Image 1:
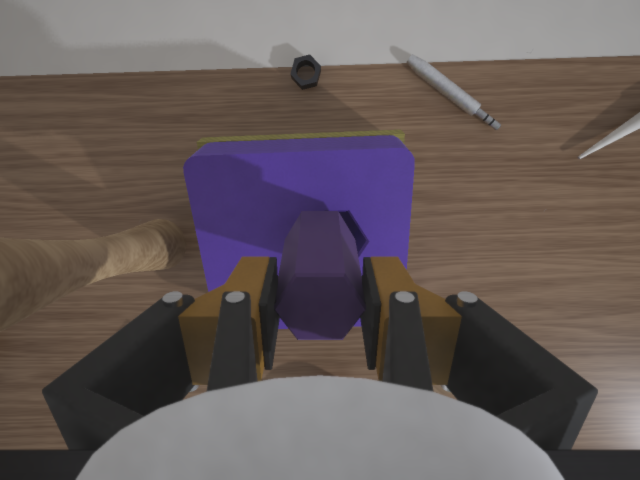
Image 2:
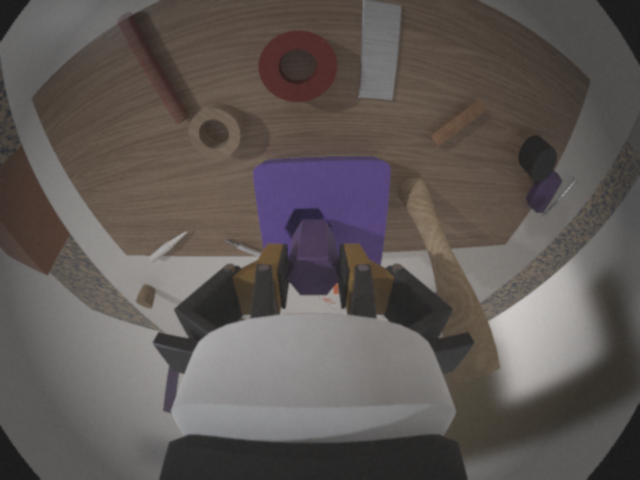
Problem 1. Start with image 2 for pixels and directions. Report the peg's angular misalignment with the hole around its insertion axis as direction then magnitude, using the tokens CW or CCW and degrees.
CW 2
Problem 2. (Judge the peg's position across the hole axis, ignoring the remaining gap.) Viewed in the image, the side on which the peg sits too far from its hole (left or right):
Right
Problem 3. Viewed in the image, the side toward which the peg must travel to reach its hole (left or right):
Left
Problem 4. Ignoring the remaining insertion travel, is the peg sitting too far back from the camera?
Yes.
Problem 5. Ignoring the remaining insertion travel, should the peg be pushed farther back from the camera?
No.
